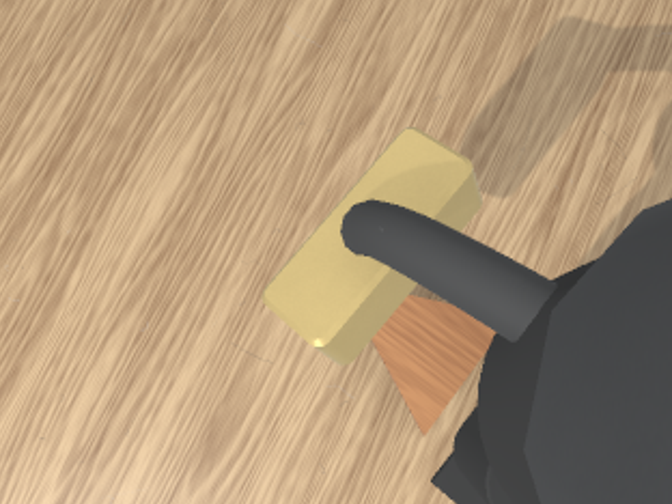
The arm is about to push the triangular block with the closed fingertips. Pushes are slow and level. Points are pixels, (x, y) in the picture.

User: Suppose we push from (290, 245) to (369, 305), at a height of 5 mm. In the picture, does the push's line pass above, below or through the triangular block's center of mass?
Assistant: Through it

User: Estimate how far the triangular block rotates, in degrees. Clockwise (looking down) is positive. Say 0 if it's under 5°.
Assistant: 0
